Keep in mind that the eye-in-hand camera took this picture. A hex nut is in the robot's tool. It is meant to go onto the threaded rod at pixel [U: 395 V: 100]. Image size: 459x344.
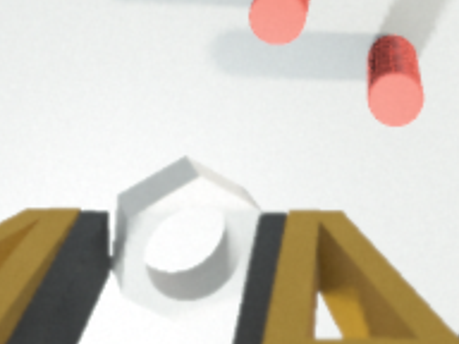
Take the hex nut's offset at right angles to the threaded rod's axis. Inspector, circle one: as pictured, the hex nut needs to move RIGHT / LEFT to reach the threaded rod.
Right
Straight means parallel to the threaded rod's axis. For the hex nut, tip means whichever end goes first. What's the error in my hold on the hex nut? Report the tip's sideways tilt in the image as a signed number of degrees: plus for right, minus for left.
-21.0°
